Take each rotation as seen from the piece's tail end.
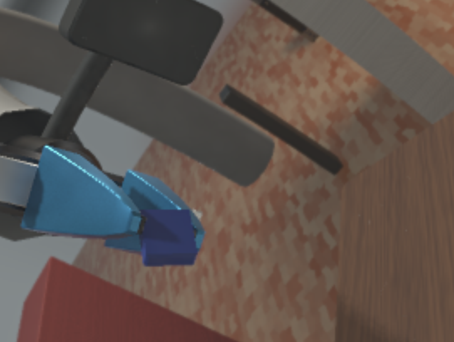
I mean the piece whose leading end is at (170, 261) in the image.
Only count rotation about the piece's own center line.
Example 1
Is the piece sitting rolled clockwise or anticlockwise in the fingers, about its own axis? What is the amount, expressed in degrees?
22° clockwise
